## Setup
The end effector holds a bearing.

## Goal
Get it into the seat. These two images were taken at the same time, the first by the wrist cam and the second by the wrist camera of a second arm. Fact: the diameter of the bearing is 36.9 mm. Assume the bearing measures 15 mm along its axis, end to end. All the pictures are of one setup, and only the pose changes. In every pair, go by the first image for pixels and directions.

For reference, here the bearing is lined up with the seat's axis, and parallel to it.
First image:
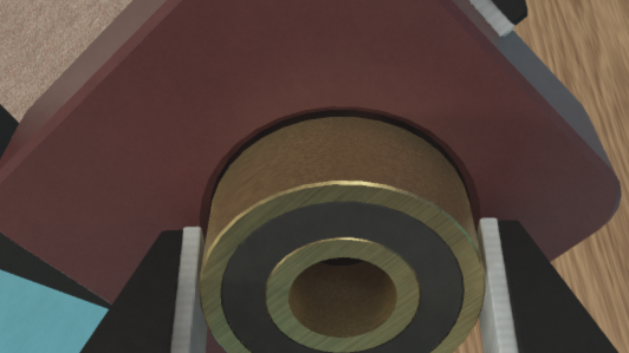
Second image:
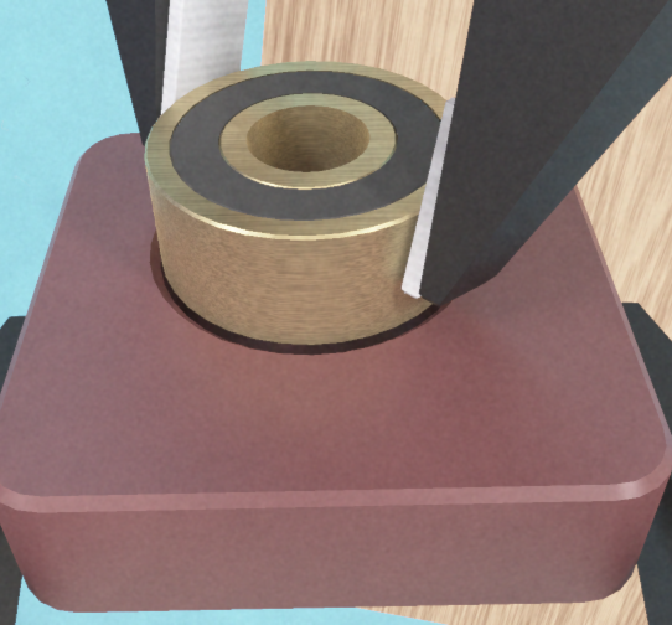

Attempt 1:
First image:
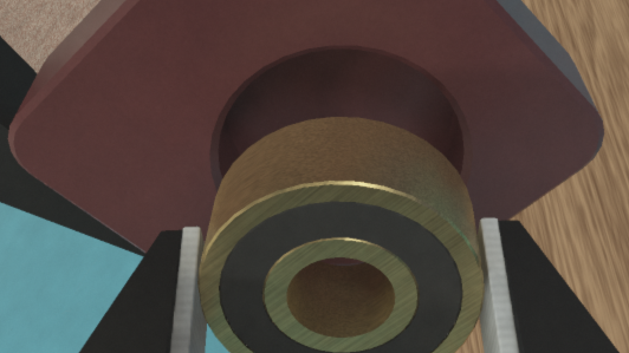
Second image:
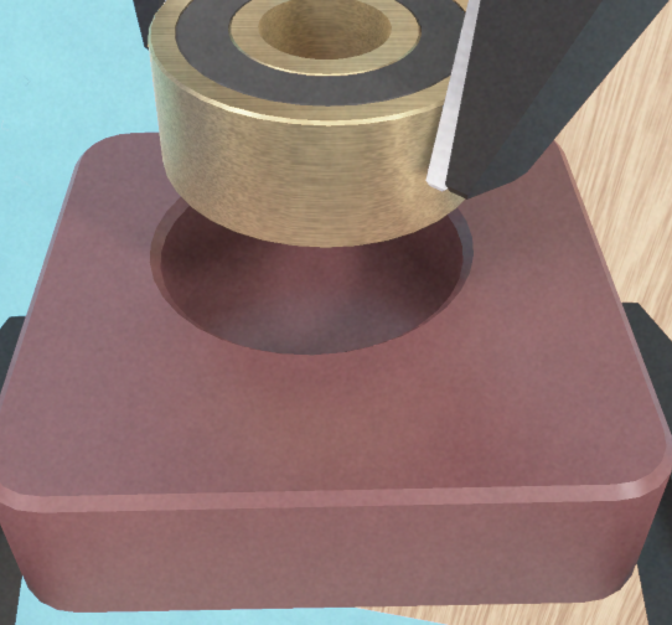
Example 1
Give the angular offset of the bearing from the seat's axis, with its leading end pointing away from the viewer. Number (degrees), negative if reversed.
0
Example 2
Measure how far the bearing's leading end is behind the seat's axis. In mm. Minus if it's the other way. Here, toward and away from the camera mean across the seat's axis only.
2

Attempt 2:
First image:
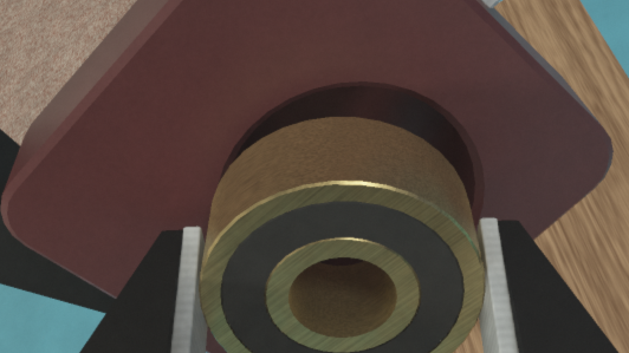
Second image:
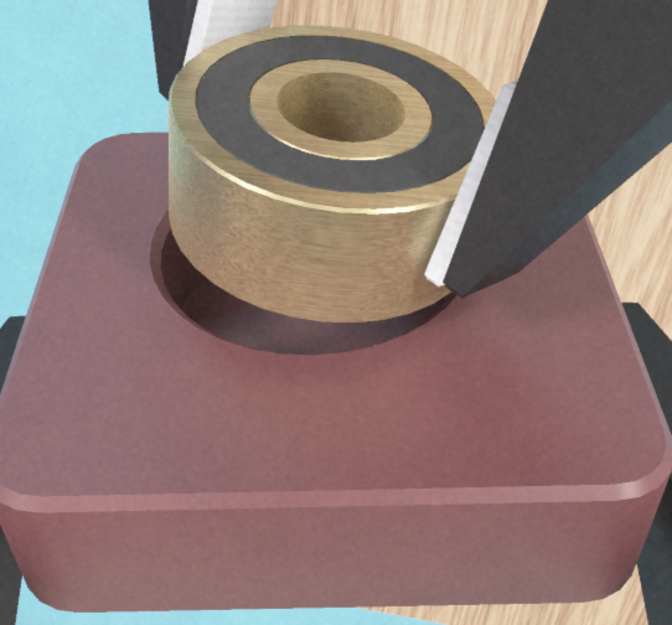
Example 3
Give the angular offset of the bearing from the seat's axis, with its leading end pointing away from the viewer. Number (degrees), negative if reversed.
-3

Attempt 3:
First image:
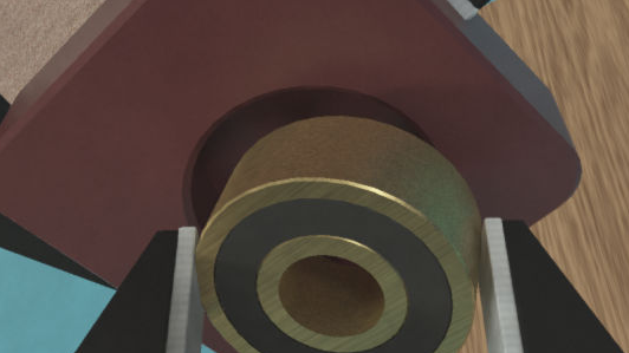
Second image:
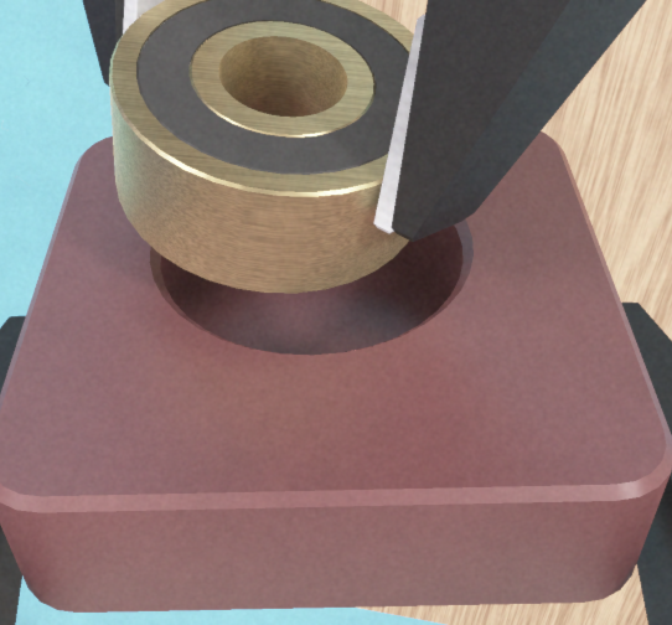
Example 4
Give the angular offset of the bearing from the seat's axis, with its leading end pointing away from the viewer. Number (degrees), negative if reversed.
1
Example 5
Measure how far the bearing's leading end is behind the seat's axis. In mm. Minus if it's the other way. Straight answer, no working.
-1

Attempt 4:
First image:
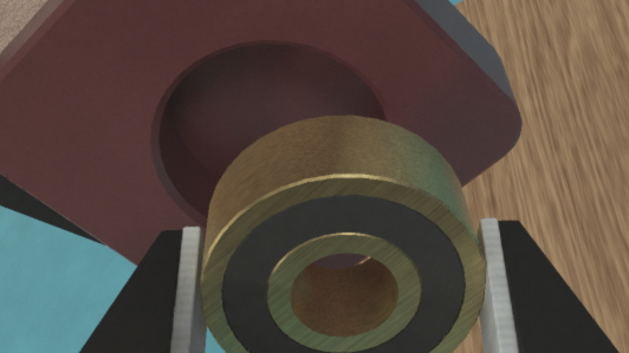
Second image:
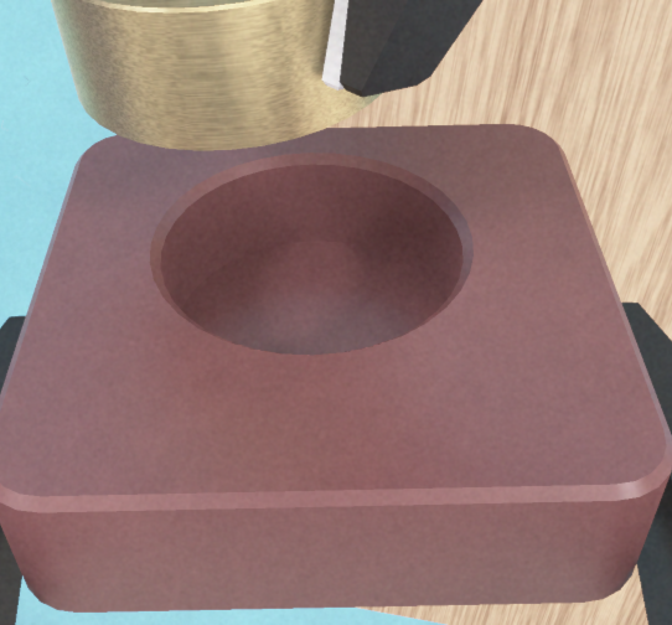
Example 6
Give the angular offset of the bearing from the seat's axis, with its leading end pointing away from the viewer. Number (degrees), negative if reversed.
3
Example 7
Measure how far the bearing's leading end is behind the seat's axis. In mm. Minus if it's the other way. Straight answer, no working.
-1
